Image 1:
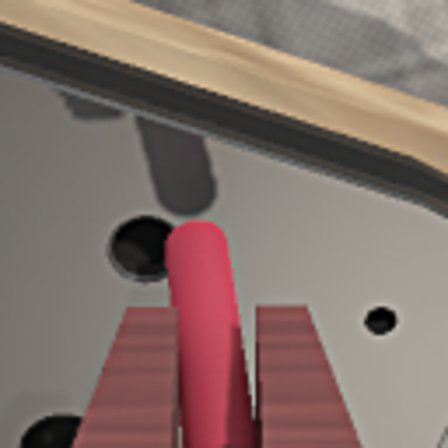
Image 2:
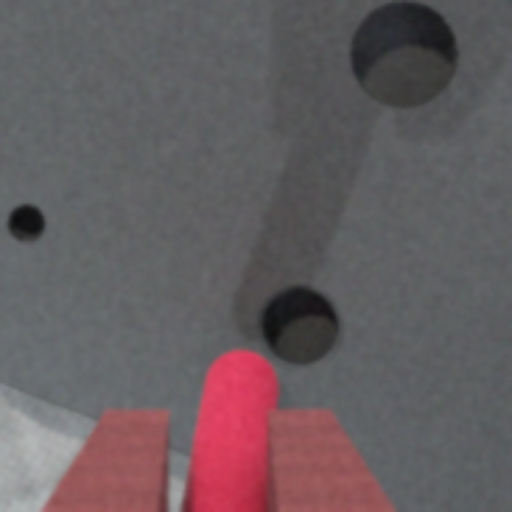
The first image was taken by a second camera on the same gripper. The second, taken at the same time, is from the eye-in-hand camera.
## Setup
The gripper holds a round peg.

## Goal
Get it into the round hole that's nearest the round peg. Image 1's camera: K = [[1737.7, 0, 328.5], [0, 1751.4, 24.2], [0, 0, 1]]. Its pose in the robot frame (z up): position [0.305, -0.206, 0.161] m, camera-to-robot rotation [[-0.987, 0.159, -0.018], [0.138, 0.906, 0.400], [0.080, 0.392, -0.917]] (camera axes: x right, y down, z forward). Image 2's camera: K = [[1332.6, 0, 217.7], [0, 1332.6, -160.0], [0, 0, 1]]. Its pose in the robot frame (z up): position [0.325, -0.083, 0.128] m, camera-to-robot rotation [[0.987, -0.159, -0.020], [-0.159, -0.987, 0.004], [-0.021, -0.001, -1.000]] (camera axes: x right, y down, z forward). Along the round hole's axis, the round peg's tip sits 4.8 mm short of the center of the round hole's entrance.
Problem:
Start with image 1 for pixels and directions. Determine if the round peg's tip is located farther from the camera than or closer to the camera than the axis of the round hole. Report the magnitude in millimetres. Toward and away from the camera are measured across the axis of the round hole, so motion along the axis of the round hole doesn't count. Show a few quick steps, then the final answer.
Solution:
Image 1: leading end at (196, 247), round hole at (145, 249)
Image 2: leading end at (241, 387), round hole at (300, 328)
Let g be the gap along the axis, d the offset away from image 1's camera, and s the offset to the right in image 1
s ≈ 4.8 mm
In image 1 it looks -0.3 mm out along the axis: 0.51 g + 0.86 d - 0.02 s = -0.3
In image 2 it looks 3.8 mm out along the axis: 0.34 g - 0.93 d - 0.12 s = 3.8
Solving: g = 4.7 mm, d = -3.0 mm
So: Closer, 3.0 mm
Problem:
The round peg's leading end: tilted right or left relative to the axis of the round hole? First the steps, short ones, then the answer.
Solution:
Leading end at (196, 247)
20 mm back along its center line: (211, 373)
If it were straight, that would be at (199, 373)
The difference has a component of 12.6 px right
At about 12.31 px/mm, that's 12.6 / 12.31 = 1.0 mm
Its tail end leans asin(1.0 / 20) = 3° that way, so its leading end points left
So: Left
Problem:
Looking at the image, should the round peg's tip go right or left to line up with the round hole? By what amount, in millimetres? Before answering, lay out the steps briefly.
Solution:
Leading end at (196, 247), round hole at (145, 249)
Gap along the axis ≈ 4.8 mm
Pushed straight in, it lands at (196, 221)
Its miss has a component of 50.4 px right
Scale that way ≈ 10.61 px/mm
Offset = 50.4 / 10.61 = 4.8 mm
So: Left, 4.8 mm
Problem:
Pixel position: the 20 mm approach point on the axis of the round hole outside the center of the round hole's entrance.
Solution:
(141, 371)
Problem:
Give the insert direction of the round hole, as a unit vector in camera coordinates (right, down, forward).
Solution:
[-0.08, -0.39, 0.92]
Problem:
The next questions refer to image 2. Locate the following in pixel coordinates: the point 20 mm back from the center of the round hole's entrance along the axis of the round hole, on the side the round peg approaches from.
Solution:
(312, 436)
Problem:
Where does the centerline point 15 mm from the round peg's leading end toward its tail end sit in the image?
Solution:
(230, 476)
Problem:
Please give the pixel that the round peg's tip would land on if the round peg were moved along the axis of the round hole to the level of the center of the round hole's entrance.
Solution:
(242, 363)
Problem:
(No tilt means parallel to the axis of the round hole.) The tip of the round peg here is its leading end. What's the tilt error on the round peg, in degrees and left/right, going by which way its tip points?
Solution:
3° right
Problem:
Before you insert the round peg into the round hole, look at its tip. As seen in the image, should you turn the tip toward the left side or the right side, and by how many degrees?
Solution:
The left side, 3 degrees
